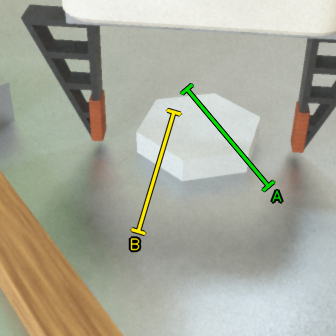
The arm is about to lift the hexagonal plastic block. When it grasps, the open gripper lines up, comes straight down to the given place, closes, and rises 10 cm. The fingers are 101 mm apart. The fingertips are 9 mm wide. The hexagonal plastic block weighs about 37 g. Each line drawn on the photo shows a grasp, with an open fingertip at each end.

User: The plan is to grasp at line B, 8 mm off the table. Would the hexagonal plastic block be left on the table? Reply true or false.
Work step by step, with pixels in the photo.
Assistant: Open fingertips: [138, 231] and [173, 112]
Way in: a finger hits the hexagonal plastic block at [185, 101].
Answer: true
